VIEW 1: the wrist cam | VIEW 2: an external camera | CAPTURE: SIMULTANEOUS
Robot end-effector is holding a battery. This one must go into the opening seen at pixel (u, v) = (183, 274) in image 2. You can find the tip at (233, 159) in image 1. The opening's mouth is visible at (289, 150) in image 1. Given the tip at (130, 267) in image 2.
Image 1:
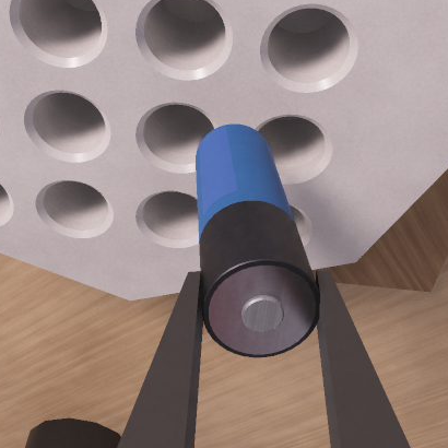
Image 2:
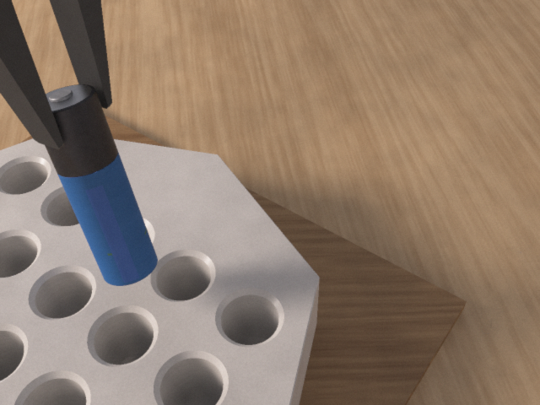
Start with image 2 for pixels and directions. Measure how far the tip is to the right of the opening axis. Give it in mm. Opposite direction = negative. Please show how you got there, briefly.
Tip at (130, 267), opening at (183, 274)
Gap along the axis ≈ 17.6 mm
Pushed straight in, it lands at (139, 294)
Its miss has a component of 47.5 px to the left
Scale that way ≈ 2.54 px/mm
Offset = 47.5 / 2.54 = 18.7 mm
Answer: -18.7
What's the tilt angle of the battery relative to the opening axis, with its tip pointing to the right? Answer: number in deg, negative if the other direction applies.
5
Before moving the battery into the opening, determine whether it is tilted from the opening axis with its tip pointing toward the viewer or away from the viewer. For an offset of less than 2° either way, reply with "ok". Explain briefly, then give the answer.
If it were straight, the battery would be seen about 39° from end-on
It's seen about 55° from end-on
Its rear end leans 55 - 39 = 16° away from the viewer, so its tip points toward the viewer
Answer: toward
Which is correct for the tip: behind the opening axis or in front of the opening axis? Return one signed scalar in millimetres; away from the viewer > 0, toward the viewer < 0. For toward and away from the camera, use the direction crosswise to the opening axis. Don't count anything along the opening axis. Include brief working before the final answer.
Image 2: tip at (130, 267), opening at (183, 274)
Image 1: tip at (233, 159), opening at (289, 150)
Let g be the gap along the axis, d the offset away from image 2's camera, and s the offset to the right in image 2
s ≈ -18.7 mm
In image 2 it looks 7.0 mm out along the axis: 0.61 g + 0.79 d + 0.05 s = 7.0
In image 1 it looks 1.5 mm out along the axis: 0.59 g - 0.55 d + 0.59 s = 1.5
Solving: g = 17.8 mm, d = -3.7 mm
Answer: -3.7
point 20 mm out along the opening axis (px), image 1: (291, 192)
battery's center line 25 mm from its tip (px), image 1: (240, 198)
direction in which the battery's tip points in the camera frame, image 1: [-0.06, -0.42, 0.91]
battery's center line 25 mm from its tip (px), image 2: (108, 214)
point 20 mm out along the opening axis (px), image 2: (176, 243)
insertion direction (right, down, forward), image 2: [0.02, 0.68, 0.73]
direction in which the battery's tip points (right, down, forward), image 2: [0.18, 0.82, 0.55]
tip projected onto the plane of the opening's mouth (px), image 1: (235, 123)
